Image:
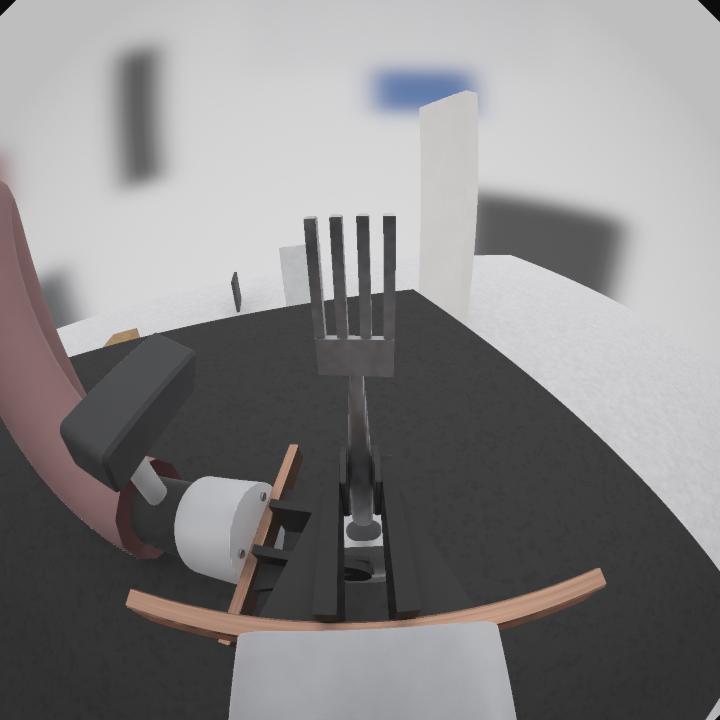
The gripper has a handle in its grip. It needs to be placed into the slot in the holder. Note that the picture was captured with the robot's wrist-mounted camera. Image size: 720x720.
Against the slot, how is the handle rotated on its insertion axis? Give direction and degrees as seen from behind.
Clockwise 7.3°

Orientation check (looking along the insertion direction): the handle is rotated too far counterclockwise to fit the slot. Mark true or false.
False

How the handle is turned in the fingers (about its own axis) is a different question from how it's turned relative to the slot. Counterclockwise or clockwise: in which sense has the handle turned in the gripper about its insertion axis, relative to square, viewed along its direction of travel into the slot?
Clockwise

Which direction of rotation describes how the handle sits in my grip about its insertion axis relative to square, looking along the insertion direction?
Clockwise

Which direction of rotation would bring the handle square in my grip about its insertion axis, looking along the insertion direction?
Counterclockwise
